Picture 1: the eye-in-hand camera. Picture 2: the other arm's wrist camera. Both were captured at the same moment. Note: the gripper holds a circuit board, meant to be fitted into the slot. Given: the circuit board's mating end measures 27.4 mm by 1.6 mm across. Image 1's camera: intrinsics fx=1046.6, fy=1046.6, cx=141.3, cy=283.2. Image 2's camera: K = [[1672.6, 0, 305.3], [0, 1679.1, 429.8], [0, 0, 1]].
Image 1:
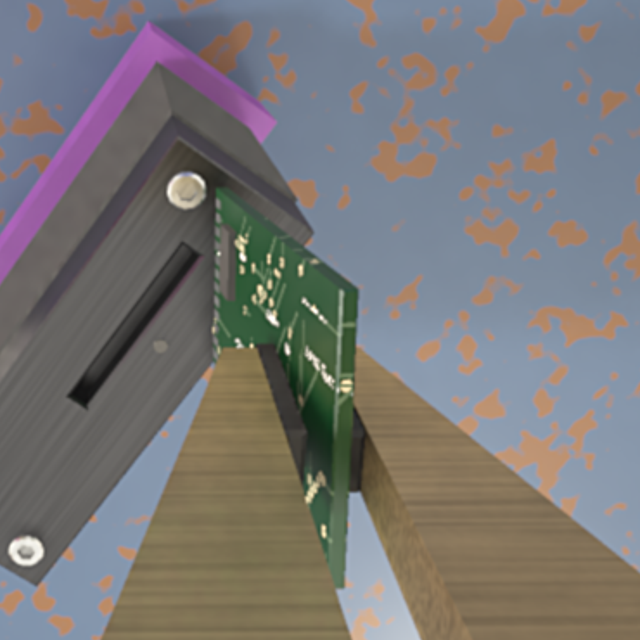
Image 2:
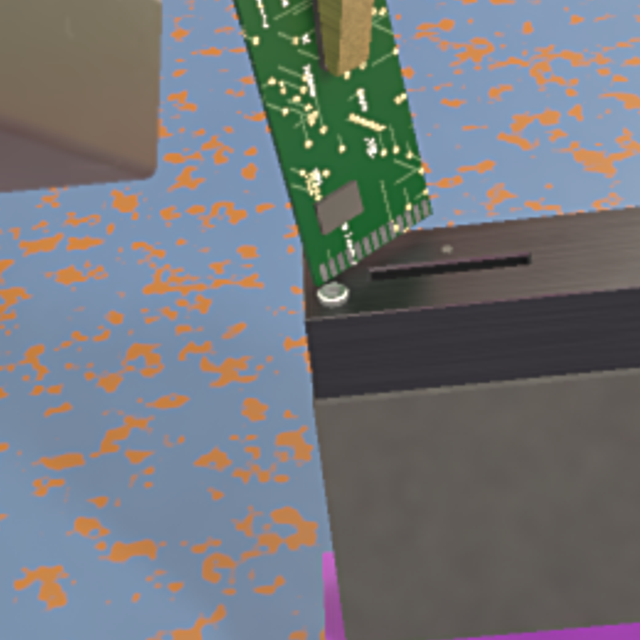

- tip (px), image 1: (219, 281)
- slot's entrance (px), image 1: (133, 328)
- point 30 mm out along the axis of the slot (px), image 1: (136, 416)
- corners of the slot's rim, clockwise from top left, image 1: (182, 245), (200, 257), (87, 406), (70, 395)
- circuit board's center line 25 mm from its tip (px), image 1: (254, 327)
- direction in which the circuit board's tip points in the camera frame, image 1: [-0.09, -0.22, 0.97]
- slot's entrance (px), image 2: (449, 266)
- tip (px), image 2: (373, 249)
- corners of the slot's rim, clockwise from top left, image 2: (369, 269), (528, 253), (530, 263), (370, 279)
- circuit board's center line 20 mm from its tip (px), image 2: (350, 157)
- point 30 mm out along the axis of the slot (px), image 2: (440, 122)
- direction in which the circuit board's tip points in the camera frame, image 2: [0.23, 0.74, 0.64]
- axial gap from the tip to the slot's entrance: 1 mm
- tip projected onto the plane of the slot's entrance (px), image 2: (374, 255)
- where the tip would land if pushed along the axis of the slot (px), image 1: (219, 278)
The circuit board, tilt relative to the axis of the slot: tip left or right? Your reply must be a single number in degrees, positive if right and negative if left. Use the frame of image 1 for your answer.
-5.1
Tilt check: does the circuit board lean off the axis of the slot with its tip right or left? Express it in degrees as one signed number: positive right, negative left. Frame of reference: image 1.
-5.1
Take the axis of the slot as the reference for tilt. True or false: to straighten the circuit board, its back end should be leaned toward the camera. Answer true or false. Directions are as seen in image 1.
false
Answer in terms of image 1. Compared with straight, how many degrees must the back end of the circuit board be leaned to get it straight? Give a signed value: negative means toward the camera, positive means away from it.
+4.7°
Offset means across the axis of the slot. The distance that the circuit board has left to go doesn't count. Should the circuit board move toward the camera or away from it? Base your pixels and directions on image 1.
away
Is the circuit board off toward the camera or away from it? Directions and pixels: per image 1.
toward
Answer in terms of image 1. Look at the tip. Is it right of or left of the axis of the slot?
right
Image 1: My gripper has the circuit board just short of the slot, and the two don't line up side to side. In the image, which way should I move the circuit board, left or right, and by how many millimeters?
Left, 13 mm
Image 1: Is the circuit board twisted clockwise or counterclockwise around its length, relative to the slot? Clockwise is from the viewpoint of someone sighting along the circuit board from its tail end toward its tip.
counterclockwise
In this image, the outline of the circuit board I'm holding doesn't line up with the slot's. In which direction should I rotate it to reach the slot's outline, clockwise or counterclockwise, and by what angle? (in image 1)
Clockwise, 35.0°.
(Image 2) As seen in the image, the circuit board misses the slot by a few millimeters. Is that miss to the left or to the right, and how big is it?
To the left, 14 mm
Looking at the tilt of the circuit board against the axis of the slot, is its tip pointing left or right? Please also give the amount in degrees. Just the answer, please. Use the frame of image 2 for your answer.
6.9 degrees right
